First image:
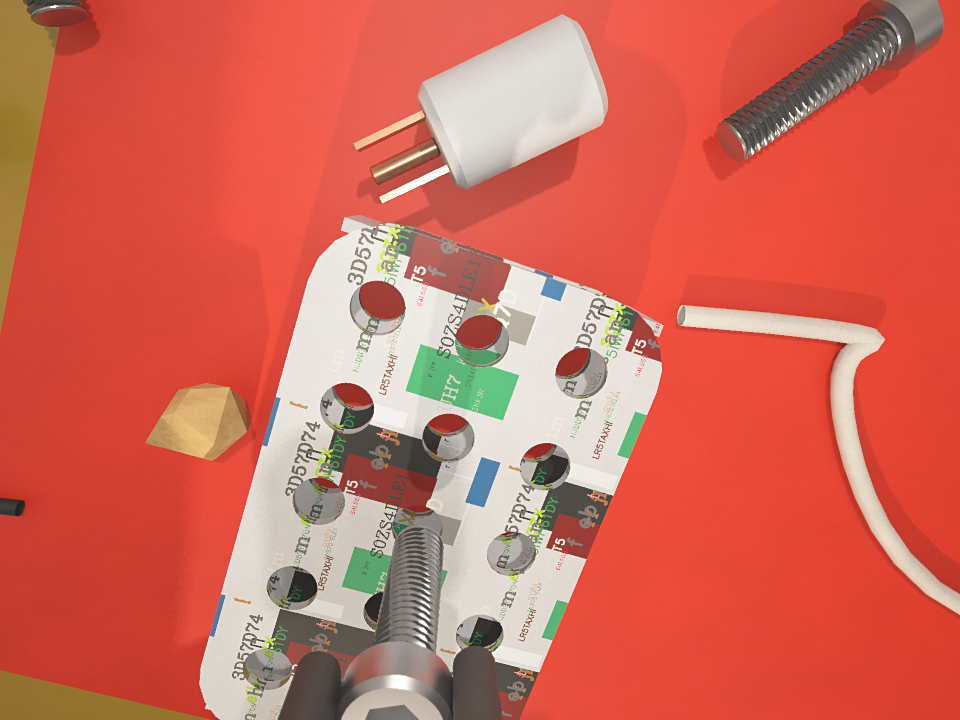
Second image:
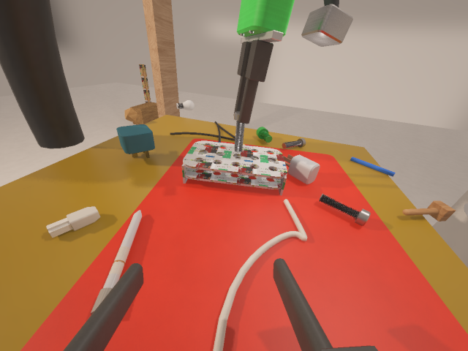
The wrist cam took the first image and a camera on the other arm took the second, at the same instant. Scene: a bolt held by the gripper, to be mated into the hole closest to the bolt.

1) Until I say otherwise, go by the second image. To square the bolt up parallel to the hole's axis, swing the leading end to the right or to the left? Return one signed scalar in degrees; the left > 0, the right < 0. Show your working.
Leading end at [238, 150]
30 mm back along its center line: [239, 130]
If it were straight, that would be at [240, 130]
The difference has a component of 0.3 px to the left
At about 0.74 px/mm, that's 0.3 / 0.74 = 0.4 mm
Its rear end leans asin(0.4 / 30) = 1° that way, so its leading end points to the right
Answer: +1
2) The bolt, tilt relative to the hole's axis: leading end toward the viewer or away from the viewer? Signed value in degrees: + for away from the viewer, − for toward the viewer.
-2
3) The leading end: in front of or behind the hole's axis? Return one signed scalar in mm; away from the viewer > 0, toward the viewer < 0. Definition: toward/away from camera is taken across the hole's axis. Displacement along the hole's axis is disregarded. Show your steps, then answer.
The second image: leading end at [238, 150], hole at [237, 155]
The first image: leading end at [419, 546], hole at [417, 528]
Let g be the gap along the axis, d the offset away from the second image's camera, and s the offset to the right in the second image
s ≈ 0.2 mm
In the second image it looks 7.1 mm out along the axis: 0.89 g + 0.45 d = 7.1
In the first image it looks 0.7 mm across the axis (right is positive): -0.98 d + 0.21 s = 0.7
Solving: g = 8.3 mm, d = -0.7 mm
Answer: -0.7
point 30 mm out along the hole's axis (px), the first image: [412, 603]
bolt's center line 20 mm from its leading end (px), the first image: [411, 598]
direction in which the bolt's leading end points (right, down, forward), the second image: [-0.07, 0.86, 0.51]
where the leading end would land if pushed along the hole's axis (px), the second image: [237, 156]
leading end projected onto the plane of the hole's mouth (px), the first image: [420, 528]
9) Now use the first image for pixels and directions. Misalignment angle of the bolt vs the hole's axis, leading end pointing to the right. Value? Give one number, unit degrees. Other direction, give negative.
+3
